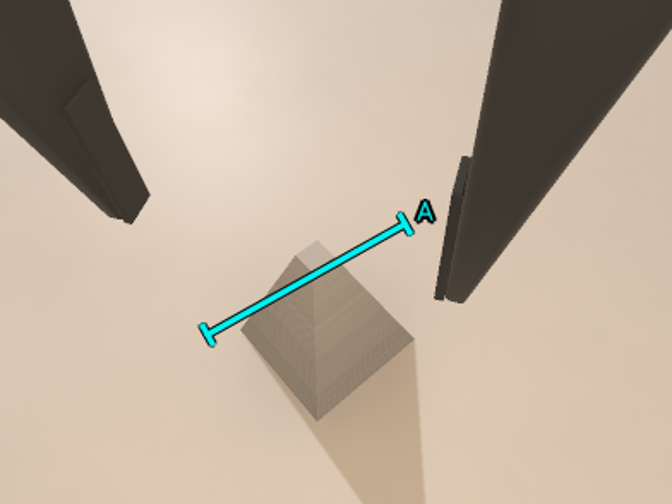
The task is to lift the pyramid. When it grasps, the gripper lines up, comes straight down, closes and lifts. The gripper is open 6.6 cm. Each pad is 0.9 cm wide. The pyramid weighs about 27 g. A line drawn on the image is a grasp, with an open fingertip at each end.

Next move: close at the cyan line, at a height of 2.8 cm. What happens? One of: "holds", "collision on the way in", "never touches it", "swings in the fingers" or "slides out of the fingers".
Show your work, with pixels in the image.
Open fingertips: [207, 334] and [405, 224]
Way in: clear.
The fingers overlap it by 1.9 cm from their tips.
Width at the pads: 2.0 cm
Once gripped, the pads press on it about 20° from head-on.
Weight: about 27 g
Center of mass: [323, 314], 0.6 cm horizontally from the middle of where it's gripped
The pads can hold that.
Answer: holds
